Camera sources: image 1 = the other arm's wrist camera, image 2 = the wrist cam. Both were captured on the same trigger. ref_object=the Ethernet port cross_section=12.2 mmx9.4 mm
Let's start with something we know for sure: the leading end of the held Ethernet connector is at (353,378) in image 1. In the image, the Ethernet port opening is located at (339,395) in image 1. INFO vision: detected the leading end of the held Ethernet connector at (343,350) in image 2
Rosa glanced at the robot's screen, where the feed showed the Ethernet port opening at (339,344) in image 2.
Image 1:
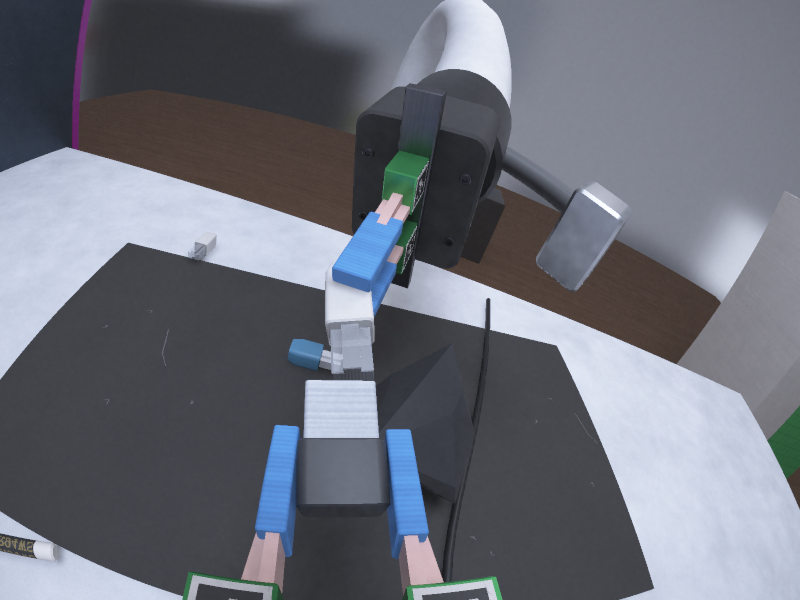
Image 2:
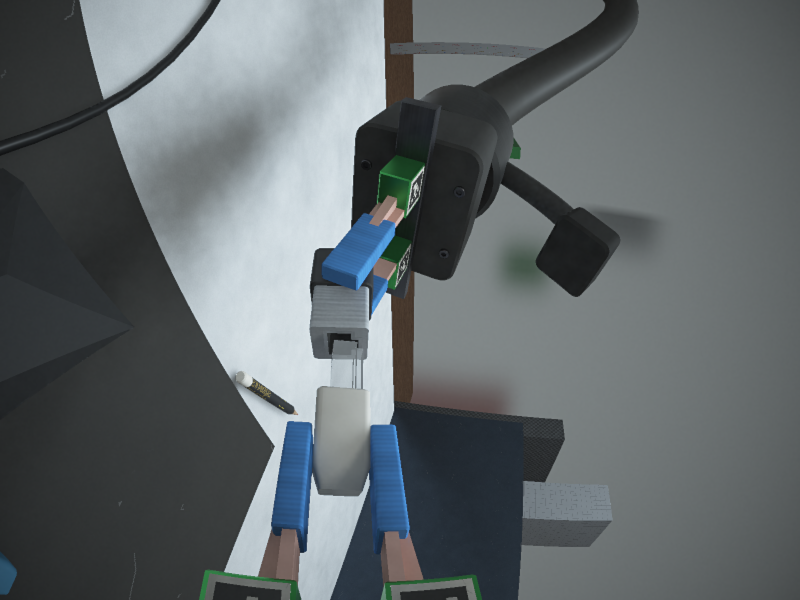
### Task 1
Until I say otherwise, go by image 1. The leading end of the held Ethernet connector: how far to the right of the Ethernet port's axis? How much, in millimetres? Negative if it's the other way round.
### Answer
+3.9

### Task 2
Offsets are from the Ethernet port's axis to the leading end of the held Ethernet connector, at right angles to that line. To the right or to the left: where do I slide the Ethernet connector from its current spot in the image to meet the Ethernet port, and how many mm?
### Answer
To the left, 3.9 mm

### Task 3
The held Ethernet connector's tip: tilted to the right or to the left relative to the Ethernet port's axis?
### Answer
Right

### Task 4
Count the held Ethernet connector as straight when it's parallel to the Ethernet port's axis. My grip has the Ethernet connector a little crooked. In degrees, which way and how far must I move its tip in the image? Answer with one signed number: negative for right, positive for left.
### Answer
2°

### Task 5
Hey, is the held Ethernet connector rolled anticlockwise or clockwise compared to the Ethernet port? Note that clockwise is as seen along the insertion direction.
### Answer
Clockwise

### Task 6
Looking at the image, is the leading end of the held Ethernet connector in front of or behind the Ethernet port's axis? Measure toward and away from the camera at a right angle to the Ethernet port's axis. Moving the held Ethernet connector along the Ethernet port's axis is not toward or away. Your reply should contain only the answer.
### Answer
In front
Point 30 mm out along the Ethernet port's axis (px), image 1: (339,309)
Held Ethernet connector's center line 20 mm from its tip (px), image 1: (350,320)
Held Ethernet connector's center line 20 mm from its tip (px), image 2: (341,414)
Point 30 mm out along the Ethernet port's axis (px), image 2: (336,436)
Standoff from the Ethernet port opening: 4.6 mm
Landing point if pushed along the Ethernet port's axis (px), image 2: (344,337)
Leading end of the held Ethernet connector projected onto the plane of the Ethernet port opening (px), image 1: (353,393)

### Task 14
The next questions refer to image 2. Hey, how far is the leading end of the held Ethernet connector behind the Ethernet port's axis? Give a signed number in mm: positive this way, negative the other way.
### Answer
-3.9

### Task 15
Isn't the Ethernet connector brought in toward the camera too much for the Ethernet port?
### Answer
Yes

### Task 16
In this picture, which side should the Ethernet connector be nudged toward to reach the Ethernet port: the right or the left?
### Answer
It should be nudged toward the left.

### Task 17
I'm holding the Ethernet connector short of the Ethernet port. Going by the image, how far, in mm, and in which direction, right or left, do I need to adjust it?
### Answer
1.4 mm, left
